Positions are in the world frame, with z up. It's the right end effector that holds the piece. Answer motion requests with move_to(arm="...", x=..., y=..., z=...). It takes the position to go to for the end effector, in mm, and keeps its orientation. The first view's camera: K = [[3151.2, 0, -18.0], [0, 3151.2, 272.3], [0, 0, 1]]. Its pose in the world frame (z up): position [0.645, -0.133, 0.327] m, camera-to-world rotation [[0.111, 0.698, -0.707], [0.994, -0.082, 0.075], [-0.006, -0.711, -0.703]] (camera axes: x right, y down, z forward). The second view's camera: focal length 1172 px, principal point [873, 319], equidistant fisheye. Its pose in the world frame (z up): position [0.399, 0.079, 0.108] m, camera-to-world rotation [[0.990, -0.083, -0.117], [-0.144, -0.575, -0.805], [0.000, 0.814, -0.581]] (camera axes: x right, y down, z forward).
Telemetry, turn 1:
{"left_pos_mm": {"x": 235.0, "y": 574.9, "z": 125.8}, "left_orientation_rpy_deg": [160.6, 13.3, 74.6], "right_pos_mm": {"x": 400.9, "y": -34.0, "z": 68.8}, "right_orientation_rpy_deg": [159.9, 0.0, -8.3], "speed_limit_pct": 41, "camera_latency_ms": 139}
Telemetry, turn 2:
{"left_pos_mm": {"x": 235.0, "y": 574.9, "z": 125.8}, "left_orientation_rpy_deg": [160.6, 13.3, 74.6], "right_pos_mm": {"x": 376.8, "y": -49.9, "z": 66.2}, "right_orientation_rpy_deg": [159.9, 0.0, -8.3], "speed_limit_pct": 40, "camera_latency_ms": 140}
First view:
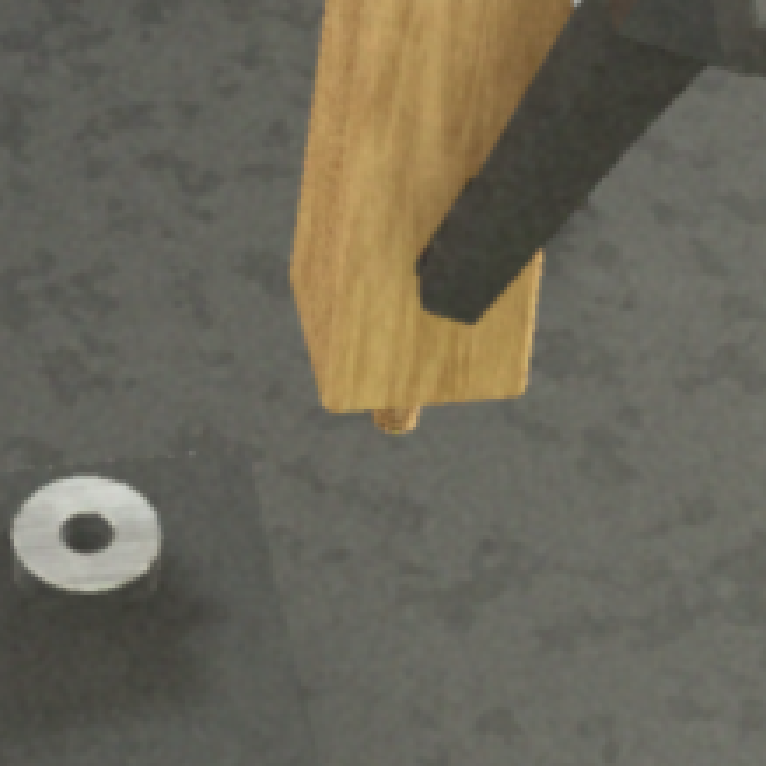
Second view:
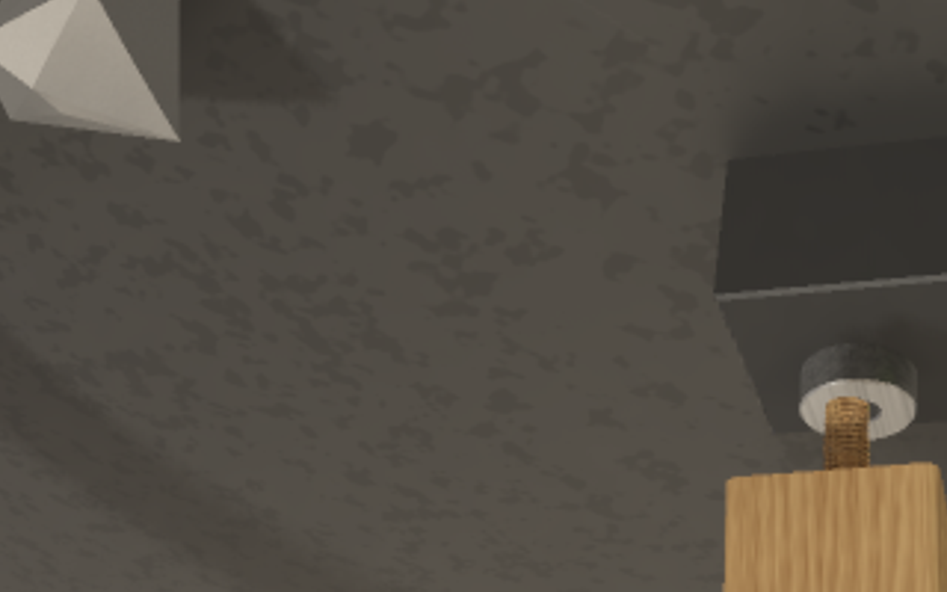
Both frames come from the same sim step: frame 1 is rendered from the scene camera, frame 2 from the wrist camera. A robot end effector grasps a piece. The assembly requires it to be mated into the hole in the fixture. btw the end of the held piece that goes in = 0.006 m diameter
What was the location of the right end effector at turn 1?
{"x": 400.9, "y": -34.0, "z": 68.8}
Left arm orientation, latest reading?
[160.6, 13.3, 74.6]
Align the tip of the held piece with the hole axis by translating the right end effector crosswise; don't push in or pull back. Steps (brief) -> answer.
Now at {"x": 376.8, "y": -49.9, "z": 66.2}
Move by {"x": -4.7, "y": -38.9, "z": 0.0}
x: 376.8 - 4.7 = 372.1
y: -49.9 - 38.9 = -88.8
z: 66.2 + 0.0 = 66.2
Answer: move_to(arm="right", x=372.1, y=-88.8, z=66.2)
